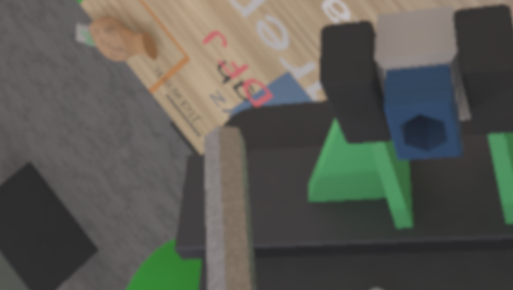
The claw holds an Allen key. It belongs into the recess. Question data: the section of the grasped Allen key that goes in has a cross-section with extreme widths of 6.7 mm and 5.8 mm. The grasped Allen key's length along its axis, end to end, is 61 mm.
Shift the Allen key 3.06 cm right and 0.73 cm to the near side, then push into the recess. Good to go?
Not yet. Tilt the Allen key's back end 13° left, pivoting on its tip. Then make that move, and slide it straight in.
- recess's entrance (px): [423, 133]
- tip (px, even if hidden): [224, 137]
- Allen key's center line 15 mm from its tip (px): [228, 213]
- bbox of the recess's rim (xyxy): [400, 114, 447, 150]
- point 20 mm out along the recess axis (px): [426, 239]
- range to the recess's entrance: 13.4 cm
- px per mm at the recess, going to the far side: 5.0

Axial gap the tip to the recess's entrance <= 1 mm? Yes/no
yes
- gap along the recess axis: 0.08 cm
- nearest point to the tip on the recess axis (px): [423, 136]
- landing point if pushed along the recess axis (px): [225, 134]
